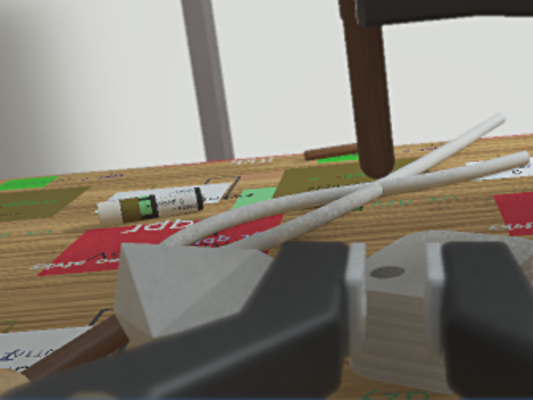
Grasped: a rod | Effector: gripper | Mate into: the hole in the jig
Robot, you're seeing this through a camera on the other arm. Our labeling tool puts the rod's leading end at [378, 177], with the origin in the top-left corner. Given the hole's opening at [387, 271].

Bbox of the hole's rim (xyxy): [369, 265, 404, 278]
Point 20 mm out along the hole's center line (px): [380, 195]
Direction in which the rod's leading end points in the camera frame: [0.08, 0.87, 0.48]
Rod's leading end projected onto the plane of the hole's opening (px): [387, 271]
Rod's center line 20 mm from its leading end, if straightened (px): [370, 95]
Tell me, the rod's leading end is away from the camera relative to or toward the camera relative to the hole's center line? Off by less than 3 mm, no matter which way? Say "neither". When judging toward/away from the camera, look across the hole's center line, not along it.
neither
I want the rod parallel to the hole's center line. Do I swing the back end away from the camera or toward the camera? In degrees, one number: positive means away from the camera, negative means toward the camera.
10.4
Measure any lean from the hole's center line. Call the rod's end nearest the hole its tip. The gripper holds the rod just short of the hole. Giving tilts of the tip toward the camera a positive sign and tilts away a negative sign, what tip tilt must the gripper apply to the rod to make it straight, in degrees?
+10.4°
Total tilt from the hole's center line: 10.4 degrees
